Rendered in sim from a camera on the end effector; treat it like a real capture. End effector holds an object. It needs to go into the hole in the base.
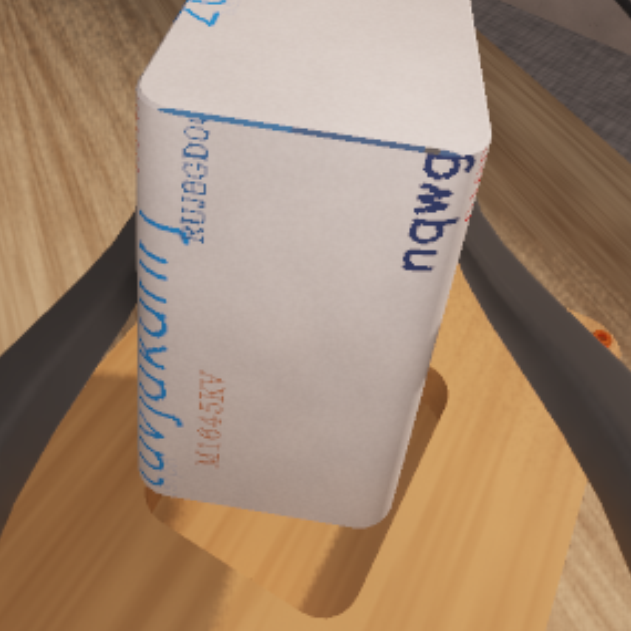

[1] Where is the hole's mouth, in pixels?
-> (305, 435)

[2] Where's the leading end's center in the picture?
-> (282, 376)

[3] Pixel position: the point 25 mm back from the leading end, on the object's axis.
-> (294, 286)

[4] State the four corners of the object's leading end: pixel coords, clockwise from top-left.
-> (205, 262), (394, 292), (388, 532), (132, 488)

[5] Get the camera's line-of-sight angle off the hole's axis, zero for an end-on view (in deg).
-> 30

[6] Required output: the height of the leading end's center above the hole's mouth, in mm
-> 21.2

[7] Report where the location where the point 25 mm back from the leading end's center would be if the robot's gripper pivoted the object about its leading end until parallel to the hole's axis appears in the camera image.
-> (285, 297)

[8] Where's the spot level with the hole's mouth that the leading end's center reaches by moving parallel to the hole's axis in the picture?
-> (280, 432)

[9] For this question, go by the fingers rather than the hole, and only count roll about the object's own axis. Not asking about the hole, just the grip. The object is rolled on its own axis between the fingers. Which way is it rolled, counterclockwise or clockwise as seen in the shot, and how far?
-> Clockwise, 6°

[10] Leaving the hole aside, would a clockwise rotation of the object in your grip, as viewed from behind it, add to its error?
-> Yes

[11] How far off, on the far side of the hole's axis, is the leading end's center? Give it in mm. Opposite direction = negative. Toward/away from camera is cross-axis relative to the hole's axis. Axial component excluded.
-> 0.4

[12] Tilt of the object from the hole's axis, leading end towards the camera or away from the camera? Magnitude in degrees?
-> 6° towards

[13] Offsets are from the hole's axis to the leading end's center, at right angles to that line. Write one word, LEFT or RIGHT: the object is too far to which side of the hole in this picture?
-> LEFT

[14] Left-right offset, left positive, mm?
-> 5.7 mm

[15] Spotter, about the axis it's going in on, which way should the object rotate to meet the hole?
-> Clockwise

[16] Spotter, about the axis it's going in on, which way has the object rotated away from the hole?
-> Counterclockwise

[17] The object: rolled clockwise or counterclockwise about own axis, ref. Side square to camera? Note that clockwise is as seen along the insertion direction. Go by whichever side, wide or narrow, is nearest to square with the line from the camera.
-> clockwise

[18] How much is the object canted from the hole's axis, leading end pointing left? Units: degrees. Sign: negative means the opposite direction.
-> 3

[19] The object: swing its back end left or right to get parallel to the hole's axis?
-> left

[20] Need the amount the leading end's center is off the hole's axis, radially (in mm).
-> 5.7

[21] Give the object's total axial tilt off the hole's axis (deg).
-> 7
